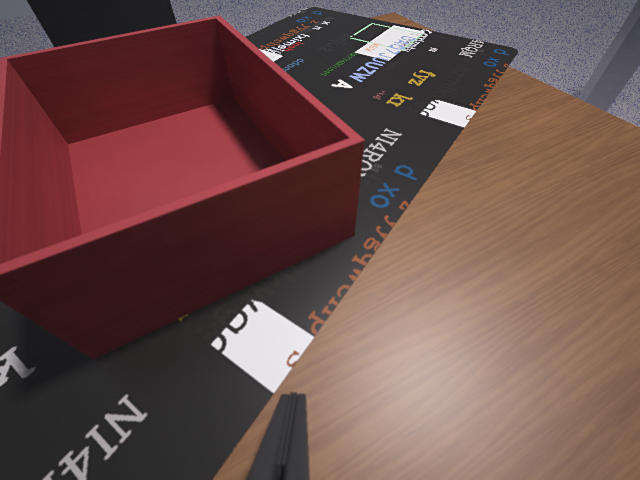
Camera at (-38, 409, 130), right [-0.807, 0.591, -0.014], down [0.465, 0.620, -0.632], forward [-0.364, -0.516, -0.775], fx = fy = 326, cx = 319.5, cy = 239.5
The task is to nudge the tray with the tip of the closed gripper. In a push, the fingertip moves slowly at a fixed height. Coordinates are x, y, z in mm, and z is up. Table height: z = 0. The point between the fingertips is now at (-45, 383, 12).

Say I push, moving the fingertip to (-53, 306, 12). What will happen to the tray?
It slides along with almost no turn.

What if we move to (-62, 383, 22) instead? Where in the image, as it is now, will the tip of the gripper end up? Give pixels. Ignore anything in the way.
(336, 364)
